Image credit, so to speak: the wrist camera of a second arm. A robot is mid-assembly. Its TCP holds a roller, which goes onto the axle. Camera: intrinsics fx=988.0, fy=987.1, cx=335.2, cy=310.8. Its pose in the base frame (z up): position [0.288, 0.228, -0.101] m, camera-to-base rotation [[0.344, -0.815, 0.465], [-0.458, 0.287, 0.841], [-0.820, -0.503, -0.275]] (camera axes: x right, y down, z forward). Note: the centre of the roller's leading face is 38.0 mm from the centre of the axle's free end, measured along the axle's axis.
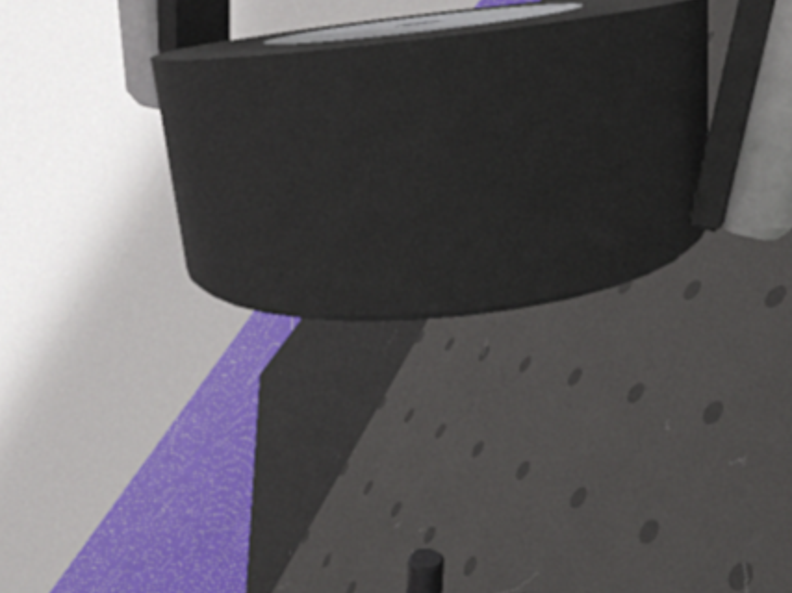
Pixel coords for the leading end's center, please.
x=438, y=239
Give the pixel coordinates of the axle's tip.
x=426, y=557
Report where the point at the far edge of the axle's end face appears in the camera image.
x=426, y=546
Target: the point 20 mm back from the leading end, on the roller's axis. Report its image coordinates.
x=420, y=26
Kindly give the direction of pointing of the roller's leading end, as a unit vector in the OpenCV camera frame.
[0.12, 0.94, 0.31]
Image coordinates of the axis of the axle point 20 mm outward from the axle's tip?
x=433, y=401
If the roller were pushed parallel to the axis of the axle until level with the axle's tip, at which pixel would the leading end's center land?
x=424, y=556
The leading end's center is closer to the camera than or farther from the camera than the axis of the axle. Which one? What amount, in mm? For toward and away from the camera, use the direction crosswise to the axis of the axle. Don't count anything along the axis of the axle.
0 mm
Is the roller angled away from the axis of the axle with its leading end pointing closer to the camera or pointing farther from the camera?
Closer
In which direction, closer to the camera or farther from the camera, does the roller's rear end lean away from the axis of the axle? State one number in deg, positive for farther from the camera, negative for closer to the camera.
+5
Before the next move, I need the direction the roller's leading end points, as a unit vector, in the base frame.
[-0.59, 0.48, -0.65]
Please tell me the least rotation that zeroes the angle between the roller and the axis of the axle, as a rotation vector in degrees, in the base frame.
[7, 2, -5]
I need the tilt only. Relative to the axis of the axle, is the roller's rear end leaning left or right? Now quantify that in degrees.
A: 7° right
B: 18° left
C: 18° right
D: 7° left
D
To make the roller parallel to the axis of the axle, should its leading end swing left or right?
Left
